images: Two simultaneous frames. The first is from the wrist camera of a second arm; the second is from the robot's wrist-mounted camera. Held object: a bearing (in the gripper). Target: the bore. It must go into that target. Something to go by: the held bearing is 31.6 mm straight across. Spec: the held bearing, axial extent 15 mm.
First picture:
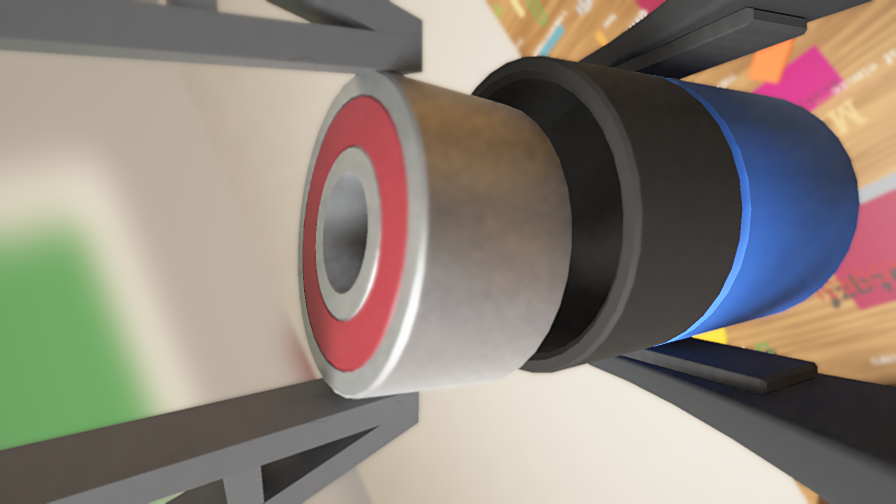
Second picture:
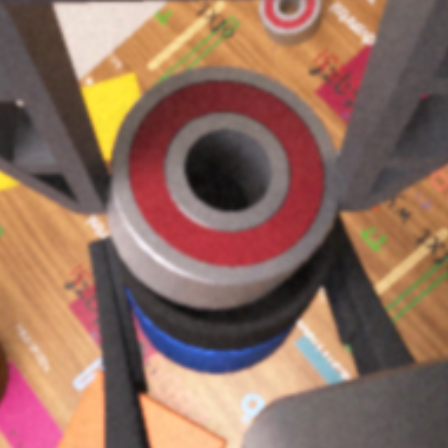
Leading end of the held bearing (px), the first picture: [467, 242]
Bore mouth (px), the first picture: [508, 219]
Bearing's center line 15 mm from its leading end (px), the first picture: [344, 233]
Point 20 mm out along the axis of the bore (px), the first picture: [346, 226]
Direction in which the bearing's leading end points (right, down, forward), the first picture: [0.84, 0.05, 0.55]
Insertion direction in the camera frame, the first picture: [0.86, -0.07, 0.51]
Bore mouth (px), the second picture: [226, 221]
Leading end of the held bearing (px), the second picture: [210, 206]
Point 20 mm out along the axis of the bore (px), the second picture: [233, 172]
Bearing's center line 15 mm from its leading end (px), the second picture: [228, 170]
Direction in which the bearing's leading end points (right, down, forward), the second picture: [-0.14, 0.28, 0.95]
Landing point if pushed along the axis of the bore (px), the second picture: [209, 218]
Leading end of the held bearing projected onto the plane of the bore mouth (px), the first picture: [504, 240]
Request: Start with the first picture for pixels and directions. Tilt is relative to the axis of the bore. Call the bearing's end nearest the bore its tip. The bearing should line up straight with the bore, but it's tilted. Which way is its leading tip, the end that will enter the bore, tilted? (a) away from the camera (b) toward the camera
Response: a
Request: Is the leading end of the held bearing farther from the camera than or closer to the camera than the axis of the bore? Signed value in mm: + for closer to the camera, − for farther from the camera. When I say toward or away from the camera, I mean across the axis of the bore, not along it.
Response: -1.1
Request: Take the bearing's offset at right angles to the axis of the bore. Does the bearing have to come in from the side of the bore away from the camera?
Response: Yes
